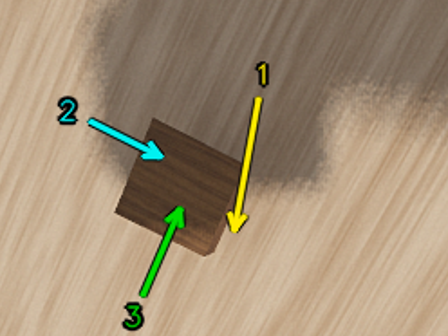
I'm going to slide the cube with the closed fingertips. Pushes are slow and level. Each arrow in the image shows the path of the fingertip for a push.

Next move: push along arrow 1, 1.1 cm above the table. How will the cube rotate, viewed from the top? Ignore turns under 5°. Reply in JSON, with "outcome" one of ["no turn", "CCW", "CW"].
{"outcome": "CW"}
